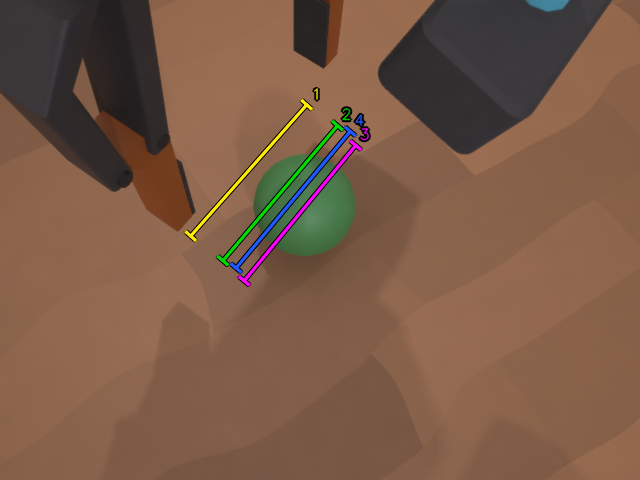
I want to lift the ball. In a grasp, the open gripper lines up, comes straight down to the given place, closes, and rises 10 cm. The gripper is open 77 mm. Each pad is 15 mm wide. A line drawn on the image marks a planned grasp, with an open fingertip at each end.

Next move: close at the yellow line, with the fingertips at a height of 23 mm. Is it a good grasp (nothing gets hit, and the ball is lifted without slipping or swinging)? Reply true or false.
false
